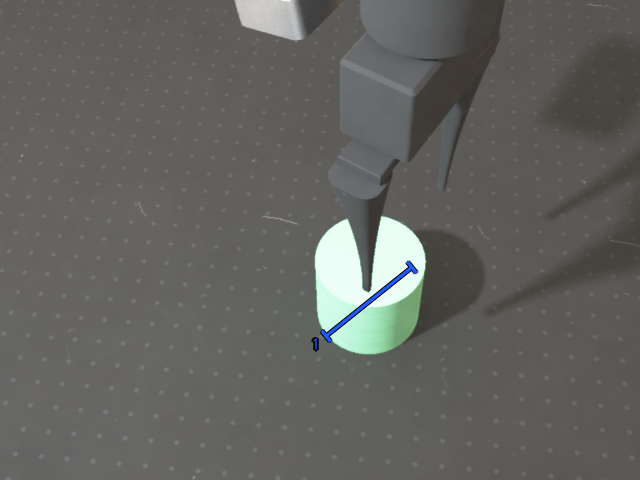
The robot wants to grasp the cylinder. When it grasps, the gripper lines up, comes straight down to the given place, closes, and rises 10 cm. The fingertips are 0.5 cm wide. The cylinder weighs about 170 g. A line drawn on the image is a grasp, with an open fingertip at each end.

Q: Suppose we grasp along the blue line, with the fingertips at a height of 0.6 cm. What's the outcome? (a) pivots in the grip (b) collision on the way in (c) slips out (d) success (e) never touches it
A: d
